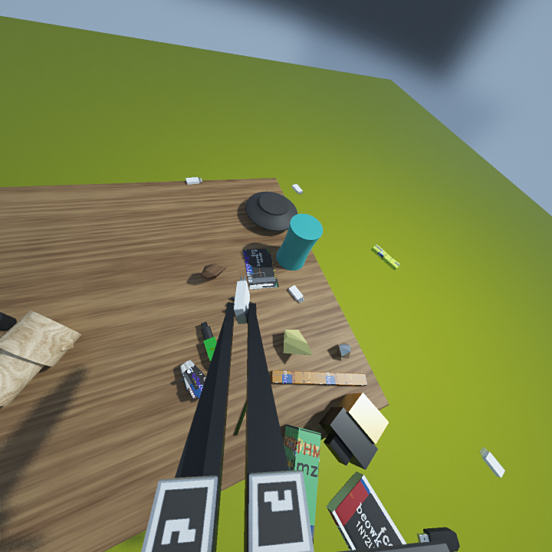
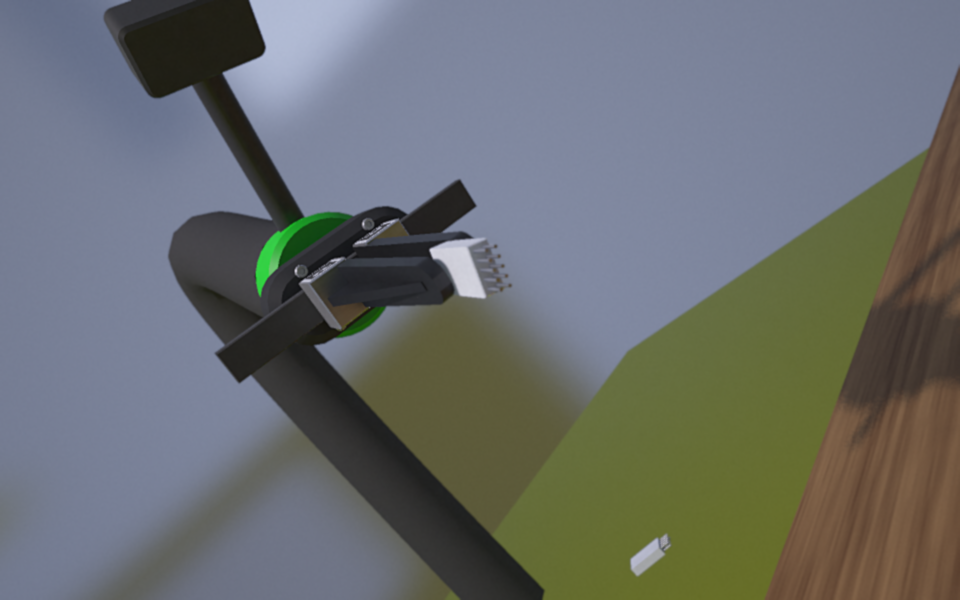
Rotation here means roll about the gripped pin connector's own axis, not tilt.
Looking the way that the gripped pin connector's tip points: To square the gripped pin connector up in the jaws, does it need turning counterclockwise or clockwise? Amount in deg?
clockwise, 12.6°

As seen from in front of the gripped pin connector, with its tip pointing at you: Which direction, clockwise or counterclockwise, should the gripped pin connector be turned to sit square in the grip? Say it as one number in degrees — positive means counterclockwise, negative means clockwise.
12.6

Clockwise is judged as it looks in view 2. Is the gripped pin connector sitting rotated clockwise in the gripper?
yes

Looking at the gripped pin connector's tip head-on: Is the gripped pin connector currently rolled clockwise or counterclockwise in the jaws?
clockwise

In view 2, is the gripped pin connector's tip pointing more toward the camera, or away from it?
toward
